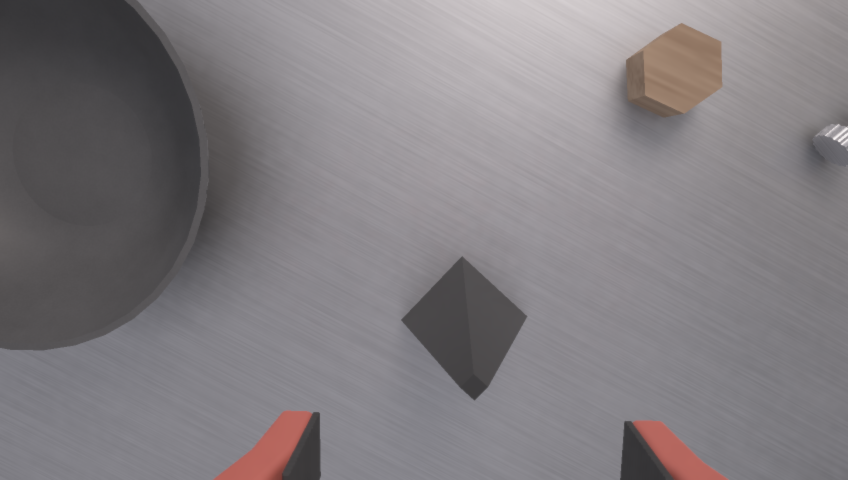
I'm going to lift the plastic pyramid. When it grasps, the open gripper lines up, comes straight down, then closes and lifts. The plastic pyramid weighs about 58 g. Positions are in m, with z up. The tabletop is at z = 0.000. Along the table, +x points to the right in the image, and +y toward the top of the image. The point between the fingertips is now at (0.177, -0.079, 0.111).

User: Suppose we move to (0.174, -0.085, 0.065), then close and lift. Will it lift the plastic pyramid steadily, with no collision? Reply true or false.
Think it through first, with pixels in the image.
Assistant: Open fingertips: (338, 396) and (570, 402)
Their height above the table: 0.065 m
Way in: clear.
The fingers overlap it by 0.017 m from their tips.
They meet a corner or a slope.
That's too steep for friction to hold.
Answer: false

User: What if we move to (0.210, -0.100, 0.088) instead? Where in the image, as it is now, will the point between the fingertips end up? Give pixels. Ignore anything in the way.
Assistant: (563, 470)

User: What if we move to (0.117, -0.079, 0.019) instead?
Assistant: (329, 341)

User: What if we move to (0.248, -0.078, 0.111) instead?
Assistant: (716, 448)
